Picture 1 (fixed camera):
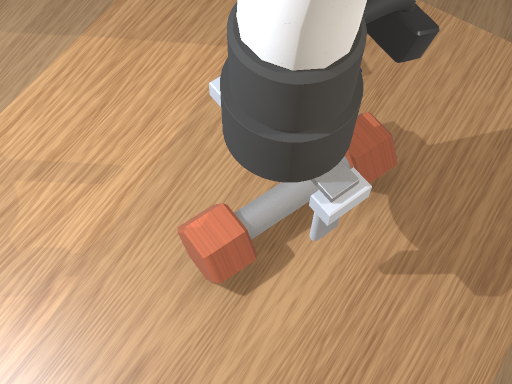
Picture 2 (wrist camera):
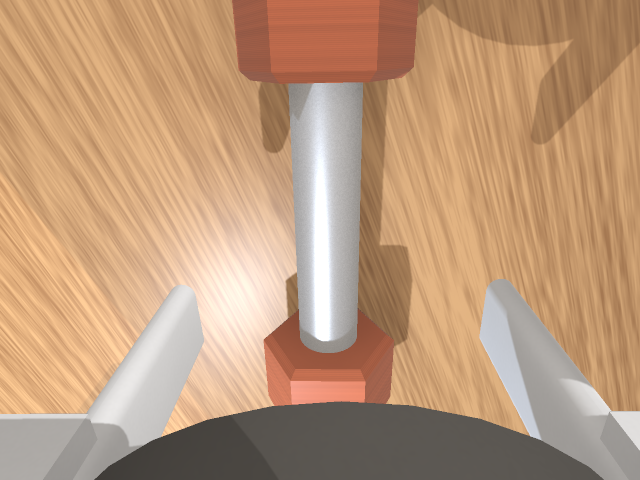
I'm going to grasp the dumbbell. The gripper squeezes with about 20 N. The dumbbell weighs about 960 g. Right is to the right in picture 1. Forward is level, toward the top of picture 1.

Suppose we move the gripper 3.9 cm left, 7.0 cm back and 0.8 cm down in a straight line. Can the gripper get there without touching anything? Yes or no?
Yes
